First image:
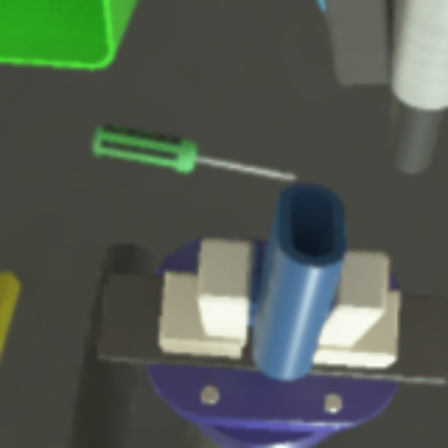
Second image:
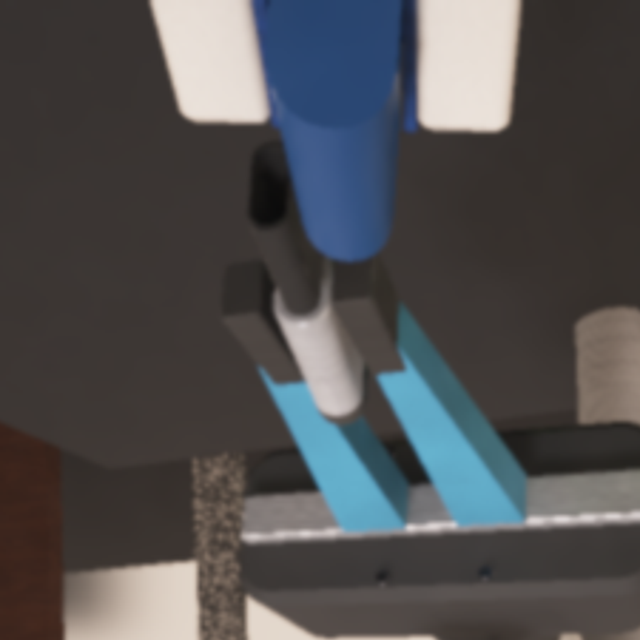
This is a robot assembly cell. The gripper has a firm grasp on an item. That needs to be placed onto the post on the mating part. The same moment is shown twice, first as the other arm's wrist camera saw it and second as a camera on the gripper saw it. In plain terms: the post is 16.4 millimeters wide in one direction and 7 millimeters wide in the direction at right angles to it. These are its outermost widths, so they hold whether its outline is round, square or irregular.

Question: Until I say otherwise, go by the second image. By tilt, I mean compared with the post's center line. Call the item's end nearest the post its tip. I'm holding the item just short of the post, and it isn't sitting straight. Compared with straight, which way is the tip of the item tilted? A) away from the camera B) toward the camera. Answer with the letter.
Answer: A

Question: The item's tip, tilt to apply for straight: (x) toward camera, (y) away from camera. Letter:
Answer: x

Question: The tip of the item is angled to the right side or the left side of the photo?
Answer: It is angled to the left side.

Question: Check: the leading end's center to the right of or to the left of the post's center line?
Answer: right

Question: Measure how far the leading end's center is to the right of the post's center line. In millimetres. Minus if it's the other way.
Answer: 11.7

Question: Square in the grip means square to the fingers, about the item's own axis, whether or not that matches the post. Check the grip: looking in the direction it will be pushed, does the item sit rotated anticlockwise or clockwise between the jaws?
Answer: It sits rotated clockwise between the jaws.

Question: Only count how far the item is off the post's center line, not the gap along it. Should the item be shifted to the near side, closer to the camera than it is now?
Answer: No

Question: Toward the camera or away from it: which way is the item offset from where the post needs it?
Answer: Toward

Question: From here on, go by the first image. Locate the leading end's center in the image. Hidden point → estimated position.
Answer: x=312, y=222

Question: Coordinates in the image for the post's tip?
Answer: x=410, y=133

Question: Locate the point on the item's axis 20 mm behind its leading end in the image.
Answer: x=293, y=294

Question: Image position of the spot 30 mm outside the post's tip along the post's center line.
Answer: x=393, y=214

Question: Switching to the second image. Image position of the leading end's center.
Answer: x=350, y=177

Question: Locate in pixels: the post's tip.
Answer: x=270, y=185

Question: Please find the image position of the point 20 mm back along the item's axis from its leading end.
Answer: x=342, y=90

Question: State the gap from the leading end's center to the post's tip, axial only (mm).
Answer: 13.3

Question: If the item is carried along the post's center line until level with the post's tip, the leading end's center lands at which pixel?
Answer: x=366, y=246

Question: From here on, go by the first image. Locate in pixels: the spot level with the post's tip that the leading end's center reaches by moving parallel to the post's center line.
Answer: x=313, y=185

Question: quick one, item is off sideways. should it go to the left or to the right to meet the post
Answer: to the right
